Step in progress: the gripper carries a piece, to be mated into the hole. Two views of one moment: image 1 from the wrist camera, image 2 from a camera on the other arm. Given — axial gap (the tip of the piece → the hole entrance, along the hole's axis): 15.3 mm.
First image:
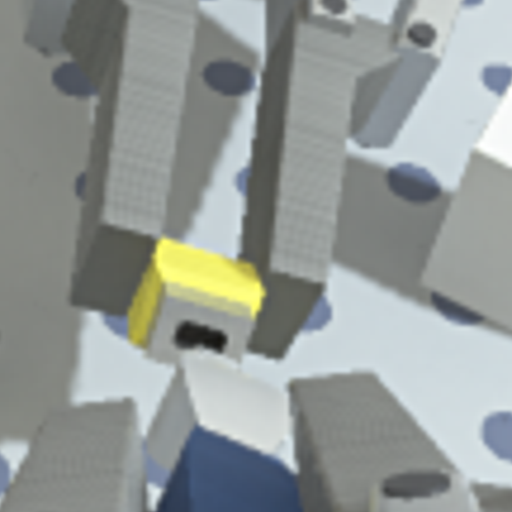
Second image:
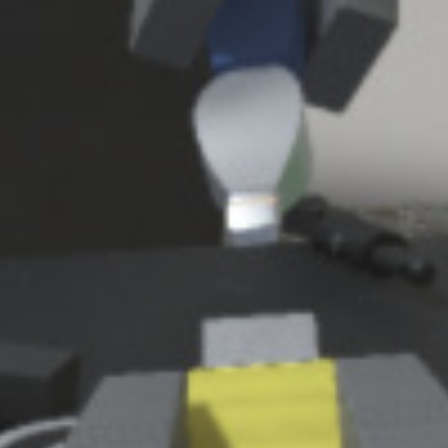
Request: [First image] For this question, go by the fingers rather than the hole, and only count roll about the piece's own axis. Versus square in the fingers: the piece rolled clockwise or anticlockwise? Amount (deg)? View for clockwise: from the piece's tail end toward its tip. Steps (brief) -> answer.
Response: Across its tip, its midline runs from (193, 355) to (235, 373)
Square in the fingers, that would run from (191, 366) to (237, 361)
So it's rolled about 31° clockwise
Answer: clockwise, 31°
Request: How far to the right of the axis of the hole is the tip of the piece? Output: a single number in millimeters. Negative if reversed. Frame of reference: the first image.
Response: 1.0
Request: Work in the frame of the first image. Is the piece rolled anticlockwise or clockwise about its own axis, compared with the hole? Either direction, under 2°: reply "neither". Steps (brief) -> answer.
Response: Across its tip, its midline runs from (193, 355) to (235, 373)
Matched to the hole, that would run from (192, 357) to (236, 370)
So it's rolled about 7° clockwise
Answer: clockwise
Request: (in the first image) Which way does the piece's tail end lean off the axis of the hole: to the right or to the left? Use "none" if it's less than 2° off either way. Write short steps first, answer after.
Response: Tip at (214, 364)
30 mm back along its center line: (223, 469)
If it were straight, that would be at (236, 463)
The difference has a component of 14.1 px to the left
At about 9.79 px/mm, that's 14.1 / 9.79 = 1.4 mm
Its tail end leans asin(1.4 / 30) = 3° that way, so its tip points to the right
Answer: left
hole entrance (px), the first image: (200, 339)
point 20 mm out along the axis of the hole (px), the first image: (211, 394)
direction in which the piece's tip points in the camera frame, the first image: [-0.04, -0.41, 0.91]
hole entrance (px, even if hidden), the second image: (261, 344)
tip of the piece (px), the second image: (255, 235)
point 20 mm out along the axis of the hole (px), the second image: (254, 221)
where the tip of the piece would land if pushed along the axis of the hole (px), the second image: (260, 331)
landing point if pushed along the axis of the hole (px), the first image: (205, 324)
